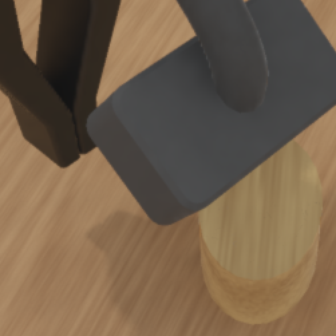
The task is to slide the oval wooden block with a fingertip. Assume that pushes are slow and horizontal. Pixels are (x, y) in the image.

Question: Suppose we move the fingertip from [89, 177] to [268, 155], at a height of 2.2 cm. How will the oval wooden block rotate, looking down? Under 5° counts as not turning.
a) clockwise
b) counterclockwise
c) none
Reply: a
